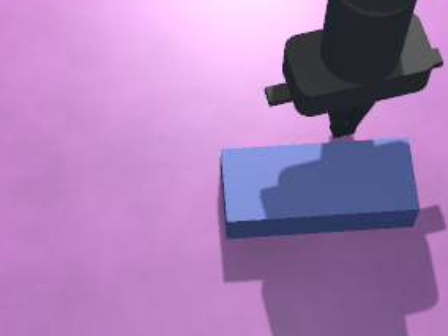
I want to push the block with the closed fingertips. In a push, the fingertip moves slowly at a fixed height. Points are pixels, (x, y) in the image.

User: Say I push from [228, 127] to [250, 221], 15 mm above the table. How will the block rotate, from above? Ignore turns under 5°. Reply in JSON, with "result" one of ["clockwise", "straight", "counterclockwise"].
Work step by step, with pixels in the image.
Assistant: In the image, it goes mostly down.
The center of mass is at [317, 188].
The push's line passes left of the center of mass.
Pushing down, left of the center of mass, turns it counterclockwise.
Answer: {"result": "counterclockwise"}
